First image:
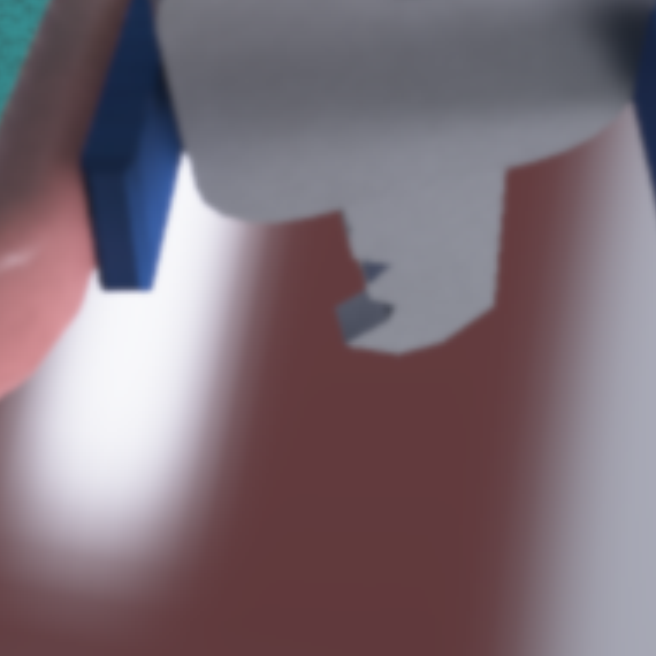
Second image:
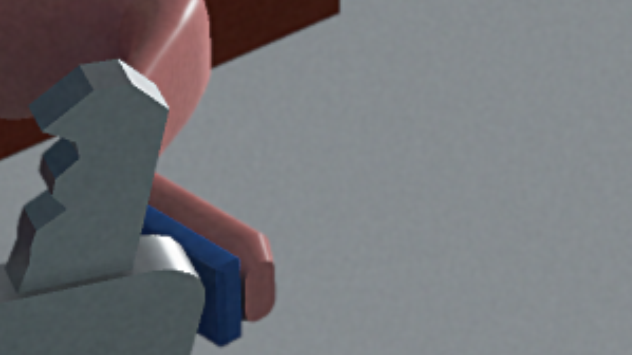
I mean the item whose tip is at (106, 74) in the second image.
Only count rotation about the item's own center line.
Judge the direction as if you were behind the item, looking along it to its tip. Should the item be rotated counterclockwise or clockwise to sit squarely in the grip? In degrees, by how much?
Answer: Clockwise, 16 degrees
